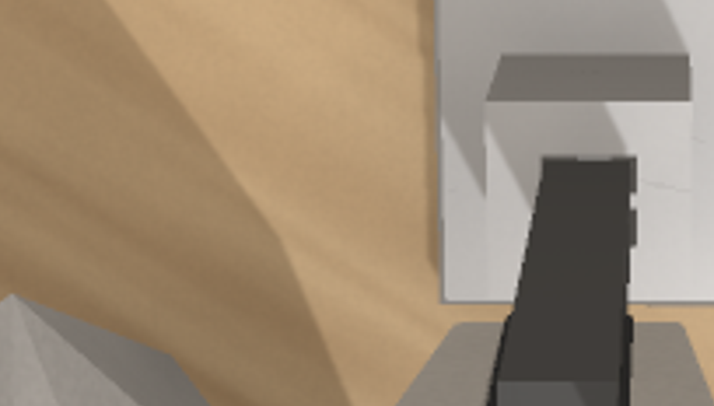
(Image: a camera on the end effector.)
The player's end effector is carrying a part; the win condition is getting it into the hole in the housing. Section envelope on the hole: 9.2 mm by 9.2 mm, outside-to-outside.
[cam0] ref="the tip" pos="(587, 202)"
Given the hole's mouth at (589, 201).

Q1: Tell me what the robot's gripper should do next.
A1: It's lined up and straight, so push it straight in.
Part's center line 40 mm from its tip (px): (567, 364)
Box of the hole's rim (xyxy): [540, 154, 637, 247]
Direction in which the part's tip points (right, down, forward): [0.00, -0.19, 0.98]
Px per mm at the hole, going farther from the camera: 10.1
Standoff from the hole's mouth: 1.3 mm
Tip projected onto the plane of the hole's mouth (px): (588, 198)
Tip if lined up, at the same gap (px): (588, 205)
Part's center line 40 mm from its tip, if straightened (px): (567, 364)
